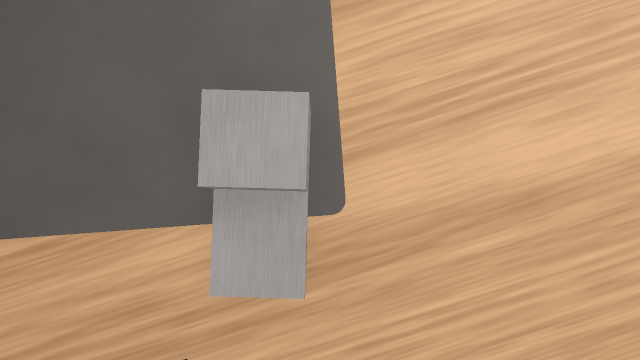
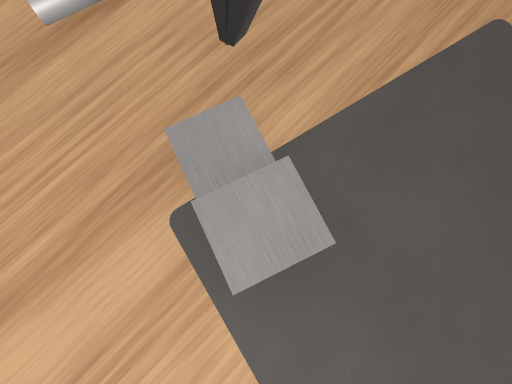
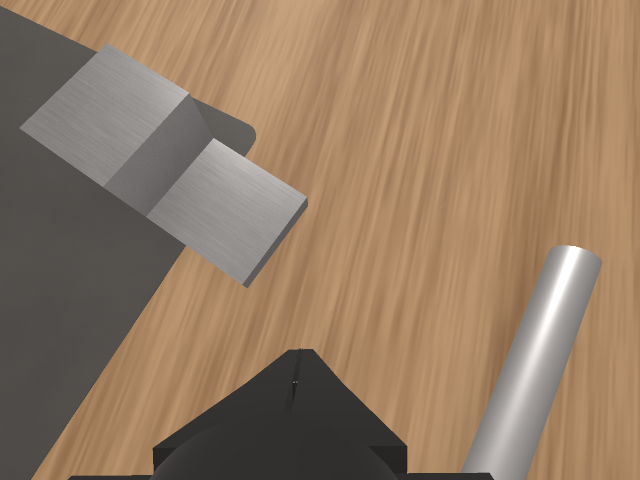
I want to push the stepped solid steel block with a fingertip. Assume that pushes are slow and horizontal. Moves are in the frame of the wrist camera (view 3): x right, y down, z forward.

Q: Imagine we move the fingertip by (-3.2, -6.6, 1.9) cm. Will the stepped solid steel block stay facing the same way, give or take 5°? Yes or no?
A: No
